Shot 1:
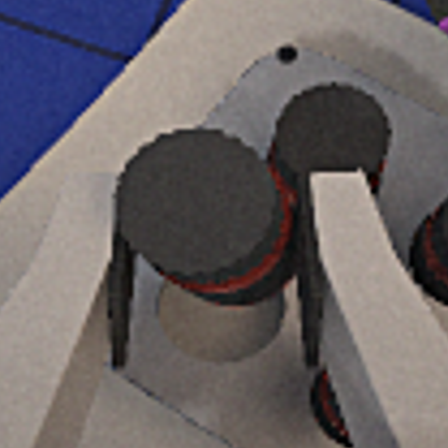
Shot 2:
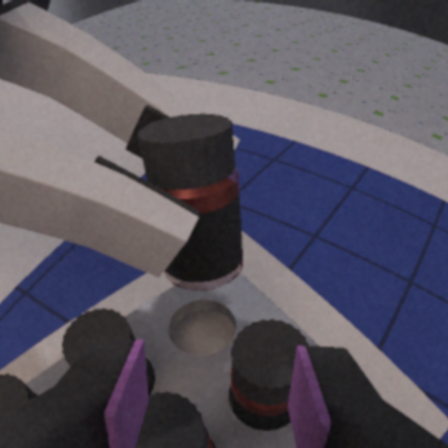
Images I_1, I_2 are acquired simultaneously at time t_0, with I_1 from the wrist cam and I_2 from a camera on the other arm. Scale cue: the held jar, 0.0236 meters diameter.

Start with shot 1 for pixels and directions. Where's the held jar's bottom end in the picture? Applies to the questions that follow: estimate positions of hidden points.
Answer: [237, 246]
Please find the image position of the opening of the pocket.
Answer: [221, 305]
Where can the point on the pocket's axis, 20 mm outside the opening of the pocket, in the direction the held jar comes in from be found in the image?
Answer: [220, 289]
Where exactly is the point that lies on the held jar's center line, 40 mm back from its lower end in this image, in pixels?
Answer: [199, 206]
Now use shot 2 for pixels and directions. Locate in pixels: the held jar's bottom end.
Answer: [204, 269]
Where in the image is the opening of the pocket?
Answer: [202, 326]
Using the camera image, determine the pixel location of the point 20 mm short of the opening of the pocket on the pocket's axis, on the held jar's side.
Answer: [196, 293]
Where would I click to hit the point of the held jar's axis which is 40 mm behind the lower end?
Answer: [187, 144]
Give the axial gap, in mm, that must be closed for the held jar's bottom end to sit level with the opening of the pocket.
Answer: 36.5 mm
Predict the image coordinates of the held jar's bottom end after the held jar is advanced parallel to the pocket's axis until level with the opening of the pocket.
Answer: [212, 335]
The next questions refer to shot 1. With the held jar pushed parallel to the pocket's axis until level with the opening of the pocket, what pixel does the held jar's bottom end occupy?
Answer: [236, 283]
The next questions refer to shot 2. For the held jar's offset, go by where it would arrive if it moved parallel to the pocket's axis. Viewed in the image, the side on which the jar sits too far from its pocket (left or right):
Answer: Right
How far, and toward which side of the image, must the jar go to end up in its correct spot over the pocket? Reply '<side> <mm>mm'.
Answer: left 3.4mm
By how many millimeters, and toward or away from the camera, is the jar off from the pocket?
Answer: 4.9 mm toward the camera.
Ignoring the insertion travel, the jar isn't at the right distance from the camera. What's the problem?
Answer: It's too close to the camera.
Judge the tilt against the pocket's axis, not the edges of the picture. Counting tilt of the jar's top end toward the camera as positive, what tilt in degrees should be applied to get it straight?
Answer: 9°
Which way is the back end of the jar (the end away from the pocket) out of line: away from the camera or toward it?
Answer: Away from the camera
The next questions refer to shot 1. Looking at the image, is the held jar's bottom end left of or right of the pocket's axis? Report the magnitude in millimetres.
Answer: Right, 3.0 mm
